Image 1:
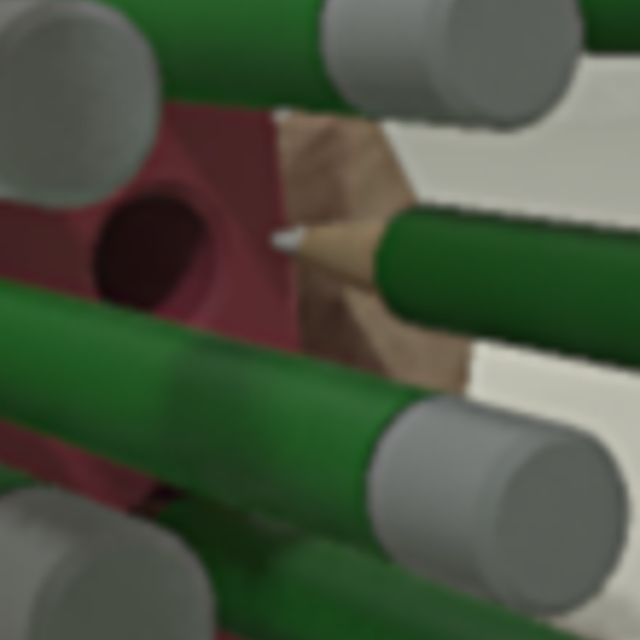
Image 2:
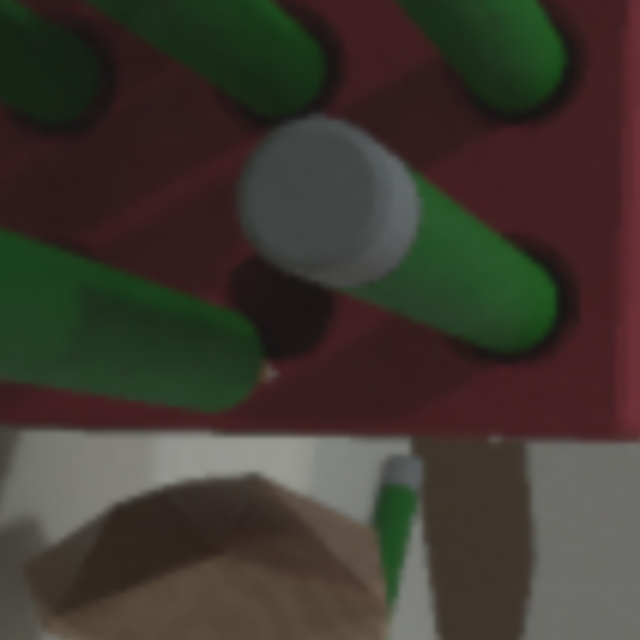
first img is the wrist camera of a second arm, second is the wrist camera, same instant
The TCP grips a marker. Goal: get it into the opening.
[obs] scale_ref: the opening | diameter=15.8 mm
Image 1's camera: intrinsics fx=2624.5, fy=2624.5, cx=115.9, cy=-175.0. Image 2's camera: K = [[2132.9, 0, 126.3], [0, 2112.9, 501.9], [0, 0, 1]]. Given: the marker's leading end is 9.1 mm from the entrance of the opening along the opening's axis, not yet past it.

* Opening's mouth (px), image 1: (161, 264)
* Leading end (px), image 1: (278, 240)
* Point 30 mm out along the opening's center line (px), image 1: (298, 294)
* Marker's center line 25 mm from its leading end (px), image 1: (398, 260)
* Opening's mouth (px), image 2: (273, 304)
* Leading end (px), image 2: (268, 373)
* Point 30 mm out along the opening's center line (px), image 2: (215, 285)
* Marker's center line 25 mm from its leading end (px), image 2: (221, 362)
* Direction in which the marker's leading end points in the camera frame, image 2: [0.29, 0.00, 0.96]
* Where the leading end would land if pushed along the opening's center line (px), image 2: (284, 376)
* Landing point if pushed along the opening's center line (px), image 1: (237, 233)
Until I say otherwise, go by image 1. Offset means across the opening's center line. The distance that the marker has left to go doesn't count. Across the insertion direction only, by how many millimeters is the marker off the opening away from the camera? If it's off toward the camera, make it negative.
+8.9 mm
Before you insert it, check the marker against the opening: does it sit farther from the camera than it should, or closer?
Farther
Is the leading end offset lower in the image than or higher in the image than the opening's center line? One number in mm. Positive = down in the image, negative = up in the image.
-5.0
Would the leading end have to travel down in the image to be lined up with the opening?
Yes
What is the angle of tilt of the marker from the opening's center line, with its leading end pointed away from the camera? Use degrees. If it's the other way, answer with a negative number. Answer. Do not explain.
1
